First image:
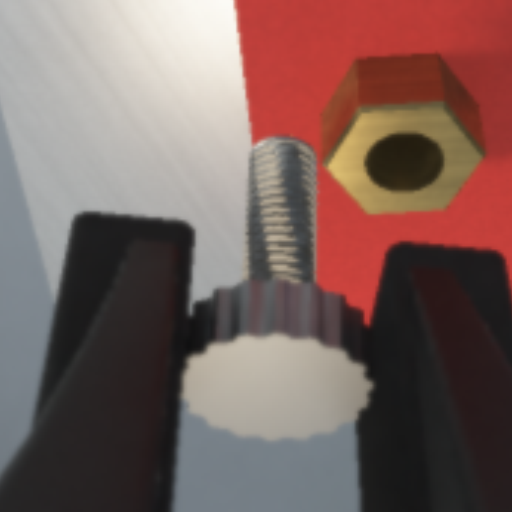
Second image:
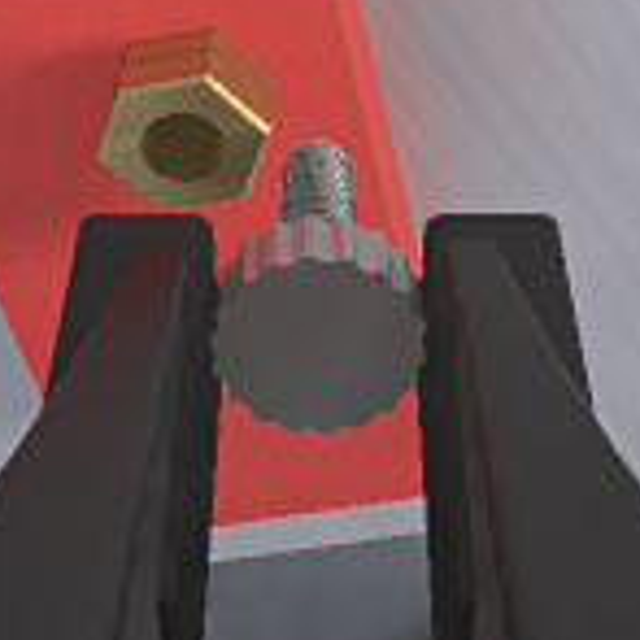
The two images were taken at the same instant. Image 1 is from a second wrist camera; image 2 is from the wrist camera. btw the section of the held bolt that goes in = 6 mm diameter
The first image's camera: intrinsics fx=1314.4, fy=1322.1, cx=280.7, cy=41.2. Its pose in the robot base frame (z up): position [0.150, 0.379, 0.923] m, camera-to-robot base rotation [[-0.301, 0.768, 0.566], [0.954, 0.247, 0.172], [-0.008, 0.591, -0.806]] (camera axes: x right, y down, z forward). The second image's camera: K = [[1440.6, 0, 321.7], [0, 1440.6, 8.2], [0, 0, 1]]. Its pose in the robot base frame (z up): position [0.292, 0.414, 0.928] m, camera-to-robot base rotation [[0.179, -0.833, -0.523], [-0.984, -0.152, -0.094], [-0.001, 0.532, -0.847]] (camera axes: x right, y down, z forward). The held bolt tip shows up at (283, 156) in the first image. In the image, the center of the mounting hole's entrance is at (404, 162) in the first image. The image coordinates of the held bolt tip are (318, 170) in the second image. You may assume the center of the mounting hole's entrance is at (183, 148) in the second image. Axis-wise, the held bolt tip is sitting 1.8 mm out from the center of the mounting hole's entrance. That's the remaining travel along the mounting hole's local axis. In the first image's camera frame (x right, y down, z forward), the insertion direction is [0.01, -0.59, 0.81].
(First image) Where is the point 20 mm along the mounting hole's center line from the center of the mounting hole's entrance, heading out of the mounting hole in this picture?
(422, 340)

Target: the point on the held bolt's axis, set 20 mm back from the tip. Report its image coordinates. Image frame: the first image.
(275, 360)

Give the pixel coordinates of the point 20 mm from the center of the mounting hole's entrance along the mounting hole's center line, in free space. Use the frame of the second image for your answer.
(159, 326)

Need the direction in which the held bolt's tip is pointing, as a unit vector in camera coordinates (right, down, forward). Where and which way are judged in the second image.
[0.00, -0.41, 0.91]

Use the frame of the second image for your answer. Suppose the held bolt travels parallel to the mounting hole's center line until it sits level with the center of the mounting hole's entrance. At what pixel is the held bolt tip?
(318, 156)

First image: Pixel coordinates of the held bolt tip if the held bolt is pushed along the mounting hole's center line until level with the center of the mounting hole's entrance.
(283, 142)

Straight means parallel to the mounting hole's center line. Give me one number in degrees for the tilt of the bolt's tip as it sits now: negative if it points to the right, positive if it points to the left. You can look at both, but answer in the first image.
-1.7°

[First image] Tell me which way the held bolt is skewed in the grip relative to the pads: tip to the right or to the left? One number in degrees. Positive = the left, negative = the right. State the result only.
-0.4

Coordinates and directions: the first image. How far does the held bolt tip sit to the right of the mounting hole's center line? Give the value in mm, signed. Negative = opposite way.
-10.5

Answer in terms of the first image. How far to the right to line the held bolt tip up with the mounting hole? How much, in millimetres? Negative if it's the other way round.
10.5

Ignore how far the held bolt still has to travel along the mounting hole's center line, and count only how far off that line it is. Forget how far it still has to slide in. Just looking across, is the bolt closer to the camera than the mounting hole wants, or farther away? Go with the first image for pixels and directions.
closer

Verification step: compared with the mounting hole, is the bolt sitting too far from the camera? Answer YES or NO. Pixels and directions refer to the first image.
NO

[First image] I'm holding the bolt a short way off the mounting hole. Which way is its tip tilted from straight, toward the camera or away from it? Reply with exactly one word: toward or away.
toward

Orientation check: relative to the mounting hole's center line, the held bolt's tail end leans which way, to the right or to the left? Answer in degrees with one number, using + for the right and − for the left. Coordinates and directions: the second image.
-0.4
